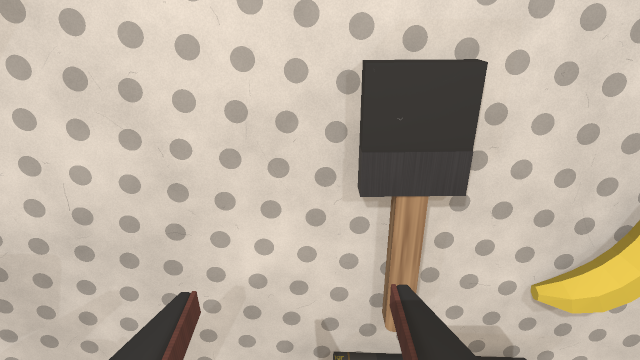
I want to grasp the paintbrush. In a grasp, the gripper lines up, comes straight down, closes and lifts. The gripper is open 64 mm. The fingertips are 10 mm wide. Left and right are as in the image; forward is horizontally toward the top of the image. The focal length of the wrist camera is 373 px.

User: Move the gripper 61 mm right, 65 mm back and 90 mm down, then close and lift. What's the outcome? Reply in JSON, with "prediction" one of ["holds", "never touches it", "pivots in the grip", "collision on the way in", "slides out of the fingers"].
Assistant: {"prediction": "holds"}
